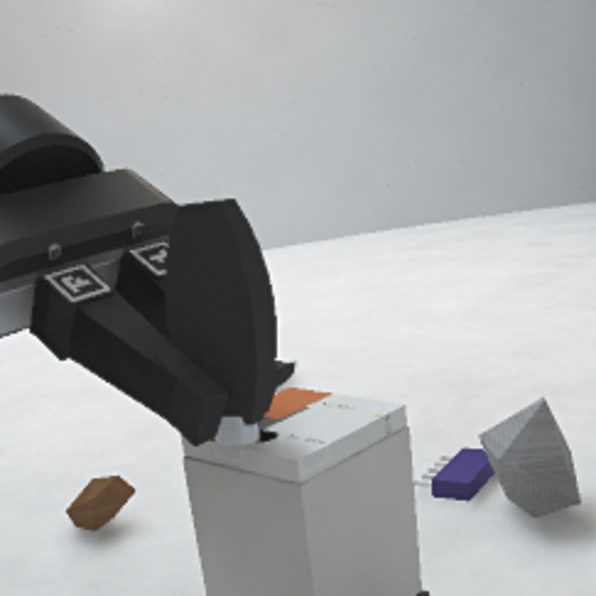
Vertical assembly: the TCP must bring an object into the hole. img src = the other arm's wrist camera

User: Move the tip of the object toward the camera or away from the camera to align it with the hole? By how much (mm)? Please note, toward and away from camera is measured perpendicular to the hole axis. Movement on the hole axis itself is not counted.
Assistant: Can't tell exactly from this view: somewhere between 5.0 mm away and 15.0 mm away. I'd look again from closer, or from another side.
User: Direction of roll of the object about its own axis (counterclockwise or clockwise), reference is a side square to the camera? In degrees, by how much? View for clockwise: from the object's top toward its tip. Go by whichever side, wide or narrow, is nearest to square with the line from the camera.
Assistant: 36° clockwise
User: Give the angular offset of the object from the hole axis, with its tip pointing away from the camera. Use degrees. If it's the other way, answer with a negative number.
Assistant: -4
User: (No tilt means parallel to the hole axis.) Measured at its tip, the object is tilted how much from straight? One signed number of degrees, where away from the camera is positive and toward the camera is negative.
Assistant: -4°
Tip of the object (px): [237, 440]
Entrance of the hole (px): [257, 435]
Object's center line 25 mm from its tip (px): [226, 358]
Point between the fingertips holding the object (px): [239, 408]
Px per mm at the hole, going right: 3.2
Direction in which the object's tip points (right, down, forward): [0.10, 0.96, 0.27]
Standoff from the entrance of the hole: 3.1 mm
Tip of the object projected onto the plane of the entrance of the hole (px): [239, 450]
